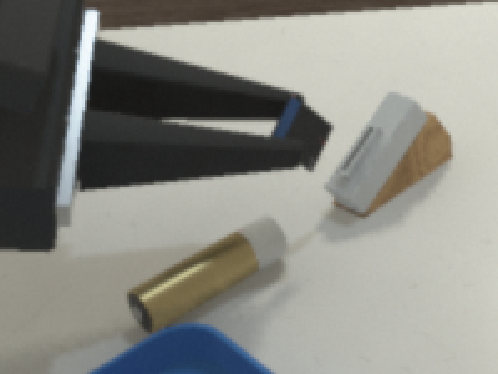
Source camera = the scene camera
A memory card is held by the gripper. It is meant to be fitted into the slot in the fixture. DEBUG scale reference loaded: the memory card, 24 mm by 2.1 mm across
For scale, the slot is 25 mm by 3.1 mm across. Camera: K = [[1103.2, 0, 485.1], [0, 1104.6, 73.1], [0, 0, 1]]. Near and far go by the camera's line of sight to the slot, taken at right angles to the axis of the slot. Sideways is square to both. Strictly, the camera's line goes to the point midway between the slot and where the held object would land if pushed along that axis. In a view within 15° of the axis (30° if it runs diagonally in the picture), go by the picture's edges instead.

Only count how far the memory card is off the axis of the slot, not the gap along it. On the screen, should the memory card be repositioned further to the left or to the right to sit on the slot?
It should be repositioned further to the right.
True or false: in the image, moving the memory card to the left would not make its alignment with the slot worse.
False
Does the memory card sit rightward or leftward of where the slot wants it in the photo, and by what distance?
Leftward, 12.5 mm
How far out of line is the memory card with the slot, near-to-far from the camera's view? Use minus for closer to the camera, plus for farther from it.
-5.6 mm
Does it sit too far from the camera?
No.
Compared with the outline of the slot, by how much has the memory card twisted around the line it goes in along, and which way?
Anticlockwise, 8°.
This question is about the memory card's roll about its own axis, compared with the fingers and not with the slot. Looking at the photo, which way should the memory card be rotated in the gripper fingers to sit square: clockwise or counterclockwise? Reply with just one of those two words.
counterclockwise
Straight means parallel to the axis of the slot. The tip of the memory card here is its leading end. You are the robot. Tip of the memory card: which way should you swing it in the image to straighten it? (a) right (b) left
b
